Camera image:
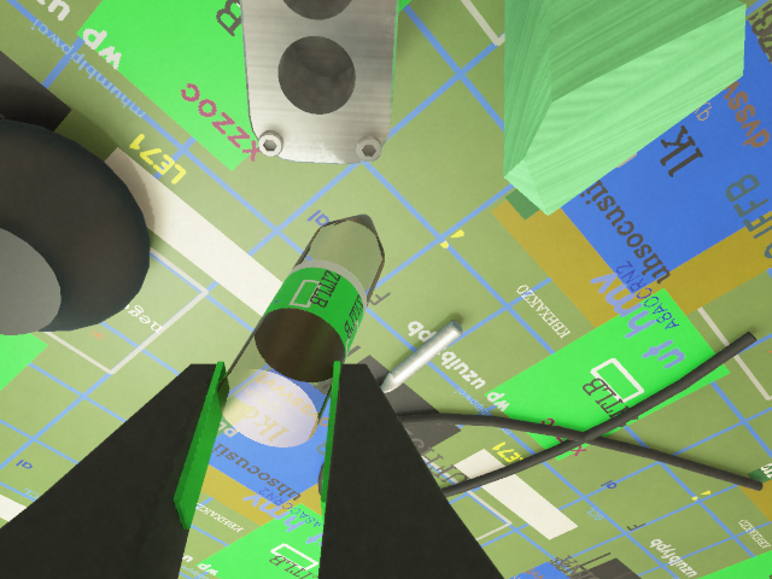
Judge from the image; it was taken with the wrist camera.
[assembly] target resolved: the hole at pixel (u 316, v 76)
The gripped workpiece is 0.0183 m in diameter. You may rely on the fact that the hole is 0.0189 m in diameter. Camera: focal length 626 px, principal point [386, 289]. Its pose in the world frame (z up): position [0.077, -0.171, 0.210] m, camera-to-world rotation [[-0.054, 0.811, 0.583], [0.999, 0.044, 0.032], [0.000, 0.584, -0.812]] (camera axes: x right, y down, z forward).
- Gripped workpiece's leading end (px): [364, 221]
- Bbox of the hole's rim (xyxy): [278, 36, 355, 114]
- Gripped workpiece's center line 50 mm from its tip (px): [302, 341]
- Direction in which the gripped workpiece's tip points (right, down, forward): [0.21, -0.55, 0.80]
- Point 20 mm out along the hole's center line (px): [308, 104]
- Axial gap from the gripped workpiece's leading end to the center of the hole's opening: 11.9 mm
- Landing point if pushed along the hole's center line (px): [365, 200]
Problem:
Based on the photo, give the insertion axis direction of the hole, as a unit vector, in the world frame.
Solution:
[0.00, 0.00, -1.00]
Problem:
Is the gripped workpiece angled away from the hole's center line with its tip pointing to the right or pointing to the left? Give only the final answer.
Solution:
Right
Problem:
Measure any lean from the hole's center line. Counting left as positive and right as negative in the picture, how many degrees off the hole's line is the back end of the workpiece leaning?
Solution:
12°
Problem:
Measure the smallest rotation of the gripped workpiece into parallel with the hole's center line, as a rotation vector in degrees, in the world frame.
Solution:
[-12, 0, 0]
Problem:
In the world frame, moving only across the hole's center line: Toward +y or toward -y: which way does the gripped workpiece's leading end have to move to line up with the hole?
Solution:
-y
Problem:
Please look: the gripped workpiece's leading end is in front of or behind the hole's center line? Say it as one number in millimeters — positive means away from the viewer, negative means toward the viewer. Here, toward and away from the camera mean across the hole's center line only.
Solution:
31.2
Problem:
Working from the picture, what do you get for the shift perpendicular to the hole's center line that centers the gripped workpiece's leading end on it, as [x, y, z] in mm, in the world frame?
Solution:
[-33.0, -12.9, 0.0]
